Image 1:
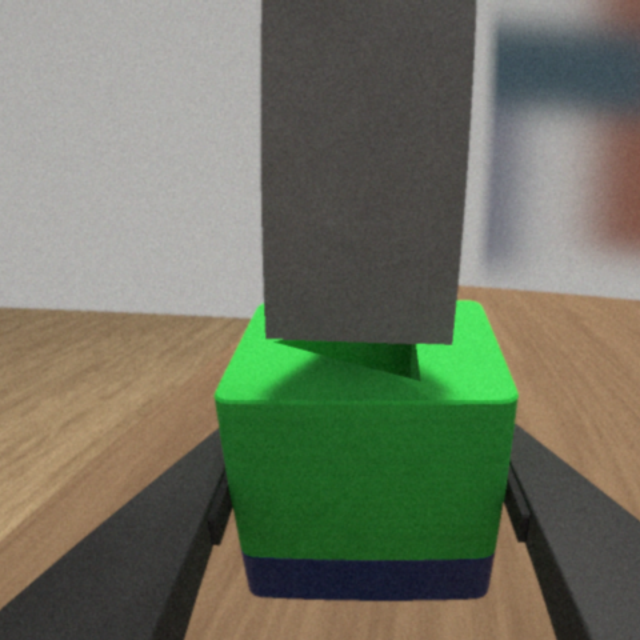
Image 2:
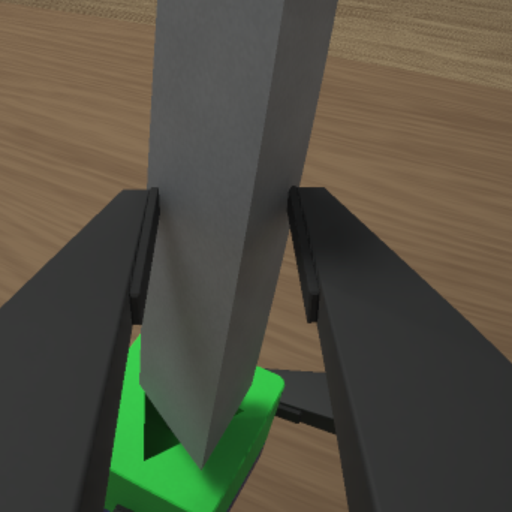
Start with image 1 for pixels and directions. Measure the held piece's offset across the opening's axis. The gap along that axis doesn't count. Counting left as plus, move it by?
-1 mm
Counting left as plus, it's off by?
1 mm
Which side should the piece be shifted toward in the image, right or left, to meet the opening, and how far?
Right, 1 mm
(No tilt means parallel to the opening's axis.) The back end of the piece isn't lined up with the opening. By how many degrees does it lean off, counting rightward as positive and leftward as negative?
+3°
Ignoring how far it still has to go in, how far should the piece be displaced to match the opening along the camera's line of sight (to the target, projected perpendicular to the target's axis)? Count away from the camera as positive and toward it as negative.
+5 mm
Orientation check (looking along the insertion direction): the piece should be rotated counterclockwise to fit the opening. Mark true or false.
False
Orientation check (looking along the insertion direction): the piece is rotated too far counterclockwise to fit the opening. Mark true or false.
True
